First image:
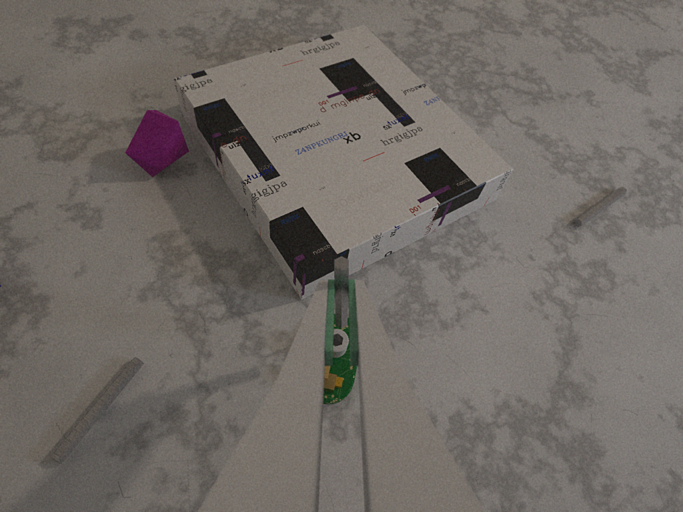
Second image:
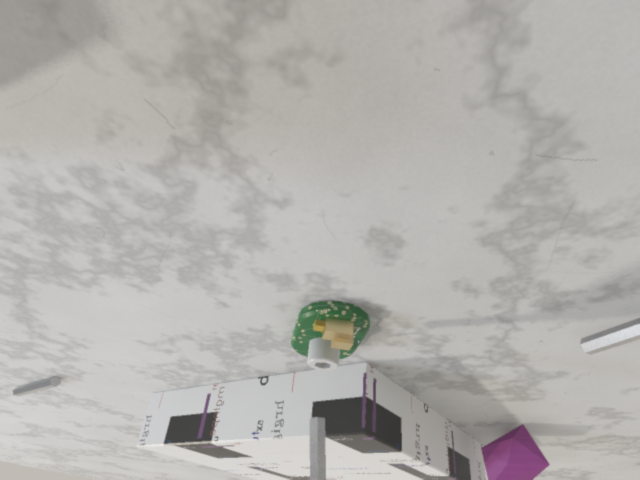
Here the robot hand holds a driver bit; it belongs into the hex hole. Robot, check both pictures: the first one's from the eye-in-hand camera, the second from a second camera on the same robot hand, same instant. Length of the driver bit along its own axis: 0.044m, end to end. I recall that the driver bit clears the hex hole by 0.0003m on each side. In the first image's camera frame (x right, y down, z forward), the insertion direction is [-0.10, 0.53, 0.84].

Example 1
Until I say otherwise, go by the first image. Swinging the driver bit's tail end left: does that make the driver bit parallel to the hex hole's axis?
No
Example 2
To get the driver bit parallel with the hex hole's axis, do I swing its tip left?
Yes
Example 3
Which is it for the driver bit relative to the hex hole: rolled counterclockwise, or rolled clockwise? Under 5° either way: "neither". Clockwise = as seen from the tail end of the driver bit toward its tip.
Counterclockwise
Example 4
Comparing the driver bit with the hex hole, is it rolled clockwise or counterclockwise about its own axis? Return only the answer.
Counterclockwise
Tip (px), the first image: [341, 322]
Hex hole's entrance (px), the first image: [336, 339]
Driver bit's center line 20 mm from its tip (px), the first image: [341, 298]
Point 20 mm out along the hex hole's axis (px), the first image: [341, 320]
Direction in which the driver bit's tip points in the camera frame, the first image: [0.00, 0.54, 0.84]
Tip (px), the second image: [317, 418]
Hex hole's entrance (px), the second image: [323, 365]
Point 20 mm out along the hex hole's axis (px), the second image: [317, 430]
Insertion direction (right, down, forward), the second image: [0.08, -0.81, 0.58]
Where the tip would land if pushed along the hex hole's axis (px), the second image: [321, 365]
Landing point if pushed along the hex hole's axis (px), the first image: [337, 338]
